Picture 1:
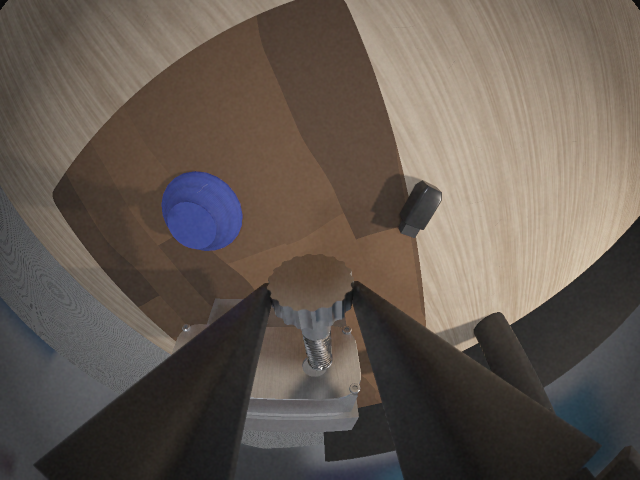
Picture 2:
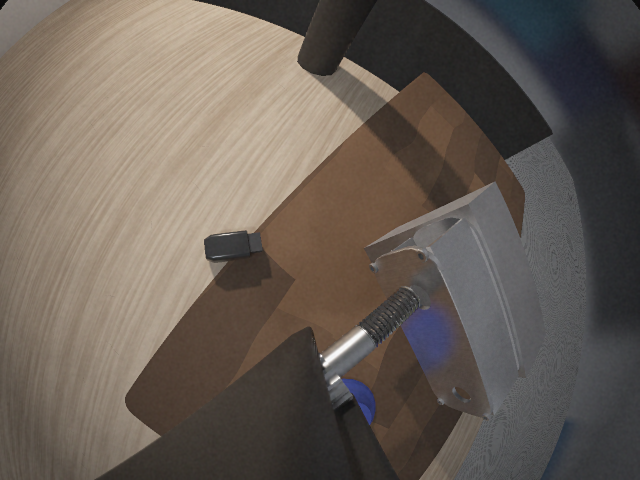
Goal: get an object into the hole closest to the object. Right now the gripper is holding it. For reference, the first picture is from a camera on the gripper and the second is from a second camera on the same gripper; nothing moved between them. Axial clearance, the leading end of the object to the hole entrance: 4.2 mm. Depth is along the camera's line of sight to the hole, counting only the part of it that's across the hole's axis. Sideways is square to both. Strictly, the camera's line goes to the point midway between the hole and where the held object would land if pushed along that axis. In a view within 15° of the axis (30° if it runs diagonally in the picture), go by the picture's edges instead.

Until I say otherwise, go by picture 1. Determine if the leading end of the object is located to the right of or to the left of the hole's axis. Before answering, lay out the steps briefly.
Tip at [320, 360], hole at [314, 365]
Gap along the axis ≈ 4.2 mm
Pushed straight in, it lands at [320, 363]
Its miss has a component of 5.3 px right
Scale that way ≈ 1.55 px/mm
Offset = 5.3 / 1.55 = 3.4 mm
So: right

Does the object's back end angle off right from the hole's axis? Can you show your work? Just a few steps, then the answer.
Tip at [320, 360]
50 mm back along its center line: [313, 309]
If it were straight, that would be at [320, 312]
The difference has a component of 7.0 px left
At about 2.06 px/mm, that's 7.0 / 2.06 = 3.4 mm
Its back end leans asin(3.4 / 50) = 4° that way, so its tip points right
So: no

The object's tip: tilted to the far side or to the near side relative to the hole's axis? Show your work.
Tip at [320, 360]
50 mm back along its center line: [313, 309]
If it were straight, that would be at [320, 312]
The difference has a component of 3.4 px to the far side
At about 1.57 px/mm, that's 3.4 / 1.57 = 2.2 mm
Its back end leans asin(2.2 / 50) = 3° that way, so its tip points to the near side
So: near side

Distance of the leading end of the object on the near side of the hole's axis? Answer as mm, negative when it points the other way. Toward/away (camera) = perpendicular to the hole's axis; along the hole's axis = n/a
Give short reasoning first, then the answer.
Picture 1: tip at [320, 360], hole at [314, 365]
Picture 2: tip at [410, 296], hole at [419, 297]
Let g be the gap along the axis, d the offset away from picture 1's camera, and s the offset to the right in picture 1
s ≈ 3.4 mm
In picture 1 it looks 3.1 mm out along the axis: 0.45 g + 0.89 d - 0.02 s = 3.1
In picture 2 it looks 3.3 mm out along the axis: 0.82 g + 0.51 d - 0.26 s = 3.3
Solving: g = 4.2 mm, d = 1.4 mm
So: -1.4
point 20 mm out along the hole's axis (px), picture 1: [314, 350]
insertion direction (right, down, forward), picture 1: [-0.01, 0.81, 0.59]
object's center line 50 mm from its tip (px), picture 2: [340, 357]
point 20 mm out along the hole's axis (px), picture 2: [395, 318]
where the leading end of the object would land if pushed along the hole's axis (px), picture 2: [415, 292]

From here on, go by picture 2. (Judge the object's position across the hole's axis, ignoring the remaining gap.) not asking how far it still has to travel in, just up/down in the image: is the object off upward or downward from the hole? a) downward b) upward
b
